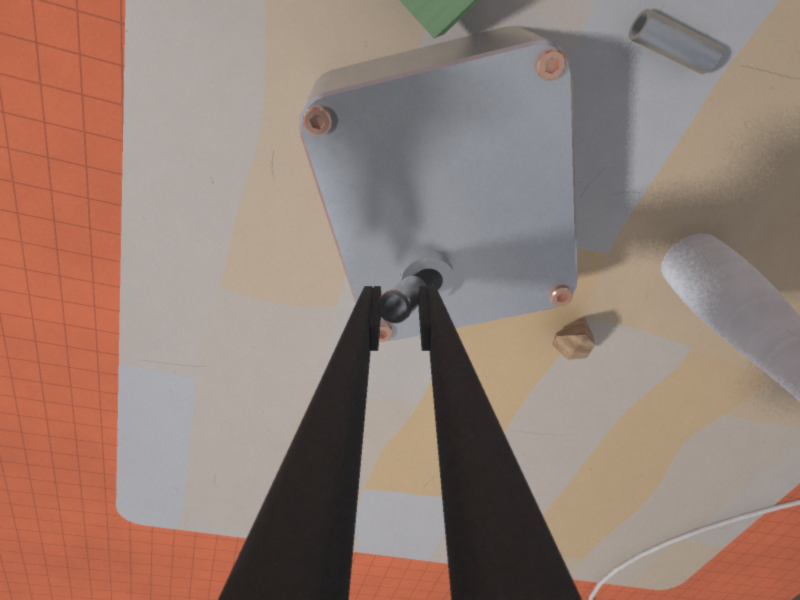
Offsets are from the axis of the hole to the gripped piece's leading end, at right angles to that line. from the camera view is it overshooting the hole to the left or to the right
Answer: to the left
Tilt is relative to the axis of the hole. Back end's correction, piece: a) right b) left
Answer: a
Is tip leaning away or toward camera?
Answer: away
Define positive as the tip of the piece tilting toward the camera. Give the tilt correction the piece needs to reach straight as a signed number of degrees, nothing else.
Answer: 26
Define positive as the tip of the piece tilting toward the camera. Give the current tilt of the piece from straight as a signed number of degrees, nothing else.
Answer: -26
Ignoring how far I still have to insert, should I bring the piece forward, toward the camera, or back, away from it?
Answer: I should bring it back.
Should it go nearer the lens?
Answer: No
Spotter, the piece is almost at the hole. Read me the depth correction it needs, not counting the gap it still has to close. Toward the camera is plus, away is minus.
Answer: -1.0 mm
